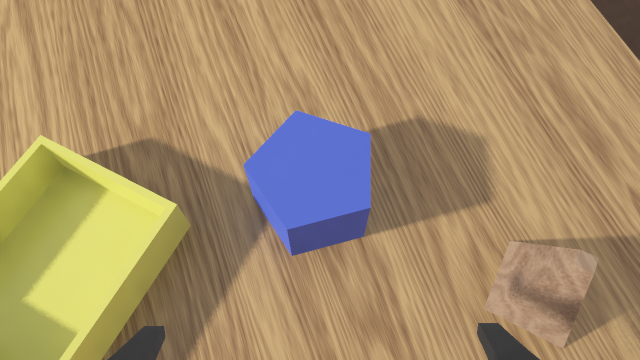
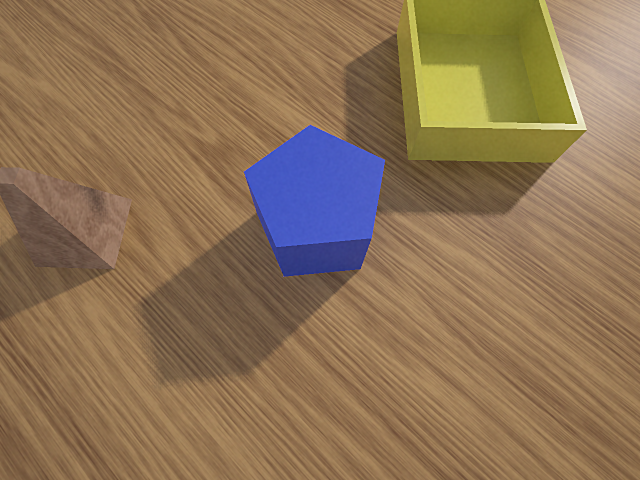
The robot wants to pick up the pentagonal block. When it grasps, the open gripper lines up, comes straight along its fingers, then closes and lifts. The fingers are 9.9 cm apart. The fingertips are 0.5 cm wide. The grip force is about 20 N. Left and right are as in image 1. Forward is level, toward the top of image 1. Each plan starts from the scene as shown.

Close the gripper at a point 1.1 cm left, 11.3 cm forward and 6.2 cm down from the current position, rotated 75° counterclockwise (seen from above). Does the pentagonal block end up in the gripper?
No.

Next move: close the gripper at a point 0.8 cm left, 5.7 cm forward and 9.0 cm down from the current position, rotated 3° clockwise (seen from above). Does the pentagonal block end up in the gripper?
No.

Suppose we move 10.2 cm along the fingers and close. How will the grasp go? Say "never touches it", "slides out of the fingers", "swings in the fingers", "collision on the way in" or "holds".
holds

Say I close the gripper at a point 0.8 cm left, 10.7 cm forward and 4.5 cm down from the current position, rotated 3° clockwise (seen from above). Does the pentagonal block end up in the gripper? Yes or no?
No

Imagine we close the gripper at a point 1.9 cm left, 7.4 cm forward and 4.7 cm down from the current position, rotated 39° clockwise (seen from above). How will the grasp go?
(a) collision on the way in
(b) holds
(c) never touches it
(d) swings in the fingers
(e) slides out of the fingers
c

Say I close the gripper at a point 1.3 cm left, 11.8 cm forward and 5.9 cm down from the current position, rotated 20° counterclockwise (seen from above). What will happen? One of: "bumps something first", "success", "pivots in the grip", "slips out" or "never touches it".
slips out

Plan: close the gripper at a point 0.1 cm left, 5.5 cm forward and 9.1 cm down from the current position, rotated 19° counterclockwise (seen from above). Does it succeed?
No

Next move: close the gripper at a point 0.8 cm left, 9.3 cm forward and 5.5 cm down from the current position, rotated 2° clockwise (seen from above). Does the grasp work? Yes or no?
No

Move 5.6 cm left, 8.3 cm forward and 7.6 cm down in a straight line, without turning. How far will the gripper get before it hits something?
About 9.3 cm

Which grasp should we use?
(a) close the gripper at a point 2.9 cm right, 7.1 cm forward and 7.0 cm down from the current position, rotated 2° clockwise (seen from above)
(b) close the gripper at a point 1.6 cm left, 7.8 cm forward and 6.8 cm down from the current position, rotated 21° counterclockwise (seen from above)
(b)
